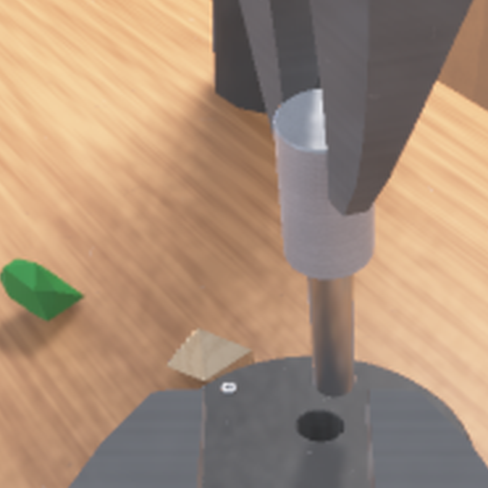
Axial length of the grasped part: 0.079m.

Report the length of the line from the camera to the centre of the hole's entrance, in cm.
29.7 cm
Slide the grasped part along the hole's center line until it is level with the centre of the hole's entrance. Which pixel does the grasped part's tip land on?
(332, 422)
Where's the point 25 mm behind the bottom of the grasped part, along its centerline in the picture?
(331, 312)
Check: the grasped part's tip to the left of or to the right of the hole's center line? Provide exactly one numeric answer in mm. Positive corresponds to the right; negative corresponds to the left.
3.0
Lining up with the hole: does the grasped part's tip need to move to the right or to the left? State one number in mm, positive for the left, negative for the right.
3.0
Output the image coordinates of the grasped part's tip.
(334, 383)
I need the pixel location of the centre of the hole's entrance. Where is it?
(320, 425)
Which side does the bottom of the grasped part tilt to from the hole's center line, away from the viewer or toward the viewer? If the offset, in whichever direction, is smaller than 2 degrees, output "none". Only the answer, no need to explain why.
away
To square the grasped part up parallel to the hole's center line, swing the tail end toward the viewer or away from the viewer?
away
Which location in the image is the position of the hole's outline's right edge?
(343, 426)
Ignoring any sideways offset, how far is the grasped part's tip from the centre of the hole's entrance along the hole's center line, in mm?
12.7 mm
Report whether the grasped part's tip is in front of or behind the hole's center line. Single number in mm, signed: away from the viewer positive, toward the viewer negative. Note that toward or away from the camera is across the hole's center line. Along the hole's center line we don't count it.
1.5
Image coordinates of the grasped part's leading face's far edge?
(334, 369)
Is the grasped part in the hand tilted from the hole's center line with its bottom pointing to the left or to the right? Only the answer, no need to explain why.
right
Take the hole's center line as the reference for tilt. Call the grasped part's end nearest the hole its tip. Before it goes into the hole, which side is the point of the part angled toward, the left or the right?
It's angled toward the right.
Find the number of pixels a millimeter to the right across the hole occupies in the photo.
3.9
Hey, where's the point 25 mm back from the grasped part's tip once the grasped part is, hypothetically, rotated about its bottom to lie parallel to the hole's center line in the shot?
(339, 298)
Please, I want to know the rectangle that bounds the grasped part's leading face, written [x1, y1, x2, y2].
[316, 369, 352, 396]
